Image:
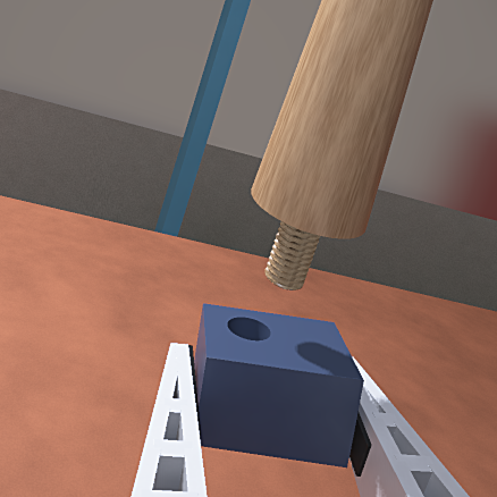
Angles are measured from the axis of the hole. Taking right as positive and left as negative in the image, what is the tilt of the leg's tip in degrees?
-7°

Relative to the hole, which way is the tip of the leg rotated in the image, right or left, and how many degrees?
Left, 7 degrees

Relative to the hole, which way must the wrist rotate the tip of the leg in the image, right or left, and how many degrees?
Right, 7 degrees

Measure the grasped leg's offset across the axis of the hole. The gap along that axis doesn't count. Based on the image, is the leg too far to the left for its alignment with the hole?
No

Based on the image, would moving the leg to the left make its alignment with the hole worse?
No

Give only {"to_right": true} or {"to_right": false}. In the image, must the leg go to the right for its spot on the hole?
{"to_right": false}

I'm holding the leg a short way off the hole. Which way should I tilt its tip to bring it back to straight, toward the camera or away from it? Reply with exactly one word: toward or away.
toward

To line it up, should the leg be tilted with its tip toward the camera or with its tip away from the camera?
Tilt it 7° with its tip toward the camera.

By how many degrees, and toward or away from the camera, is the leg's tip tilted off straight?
7 degrees, away from the camera.
